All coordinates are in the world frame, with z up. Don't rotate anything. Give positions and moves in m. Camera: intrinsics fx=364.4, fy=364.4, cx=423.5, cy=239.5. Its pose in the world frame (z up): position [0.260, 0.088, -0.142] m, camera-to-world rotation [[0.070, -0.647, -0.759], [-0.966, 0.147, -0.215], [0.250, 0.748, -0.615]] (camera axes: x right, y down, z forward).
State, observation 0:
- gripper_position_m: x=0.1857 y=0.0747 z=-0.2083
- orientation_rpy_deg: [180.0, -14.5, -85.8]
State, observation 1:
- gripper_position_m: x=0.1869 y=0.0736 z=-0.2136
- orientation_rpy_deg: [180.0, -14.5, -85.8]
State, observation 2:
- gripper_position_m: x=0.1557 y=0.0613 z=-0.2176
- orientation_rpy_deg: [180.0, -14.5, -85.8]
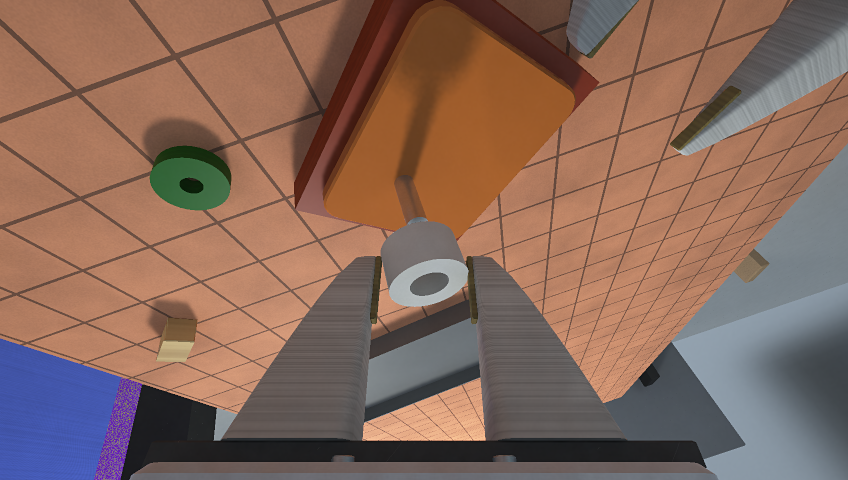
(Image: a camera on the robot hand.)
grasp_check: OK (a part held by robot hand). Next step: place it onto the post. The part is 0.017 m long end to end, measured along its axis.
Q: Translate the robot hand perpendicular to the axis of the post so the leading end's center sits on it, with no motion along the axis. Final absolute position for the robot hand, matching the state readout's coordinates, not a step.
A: x=0.1558 y=0.0587 z=-0.2176
